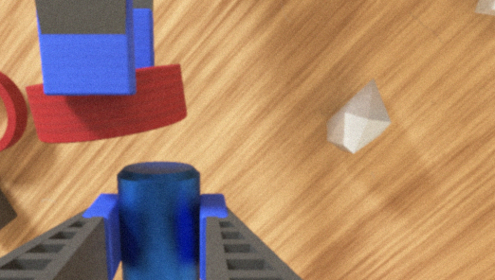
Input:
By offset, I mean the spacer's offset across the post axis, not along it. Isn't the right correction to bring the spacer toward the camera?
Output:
Yes
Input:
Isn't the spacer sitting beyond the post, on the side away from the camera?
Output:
Yes
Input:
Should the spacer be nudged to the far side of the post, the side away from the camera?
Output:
No
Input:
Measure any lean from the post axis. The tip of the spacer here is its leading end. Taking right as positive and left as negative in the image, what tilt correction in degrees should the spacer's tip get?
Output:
-8.1°
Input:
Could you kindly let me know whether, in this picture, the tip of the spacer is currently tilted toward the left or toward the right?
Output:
The tip is tilted toward the right.
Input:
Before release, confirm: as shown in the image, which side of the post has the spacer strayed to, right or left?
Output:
Left
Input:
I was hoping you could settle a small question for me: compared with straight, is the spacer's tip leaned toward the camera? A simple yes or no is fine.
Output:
No
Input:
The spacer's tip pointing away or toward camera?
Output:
away
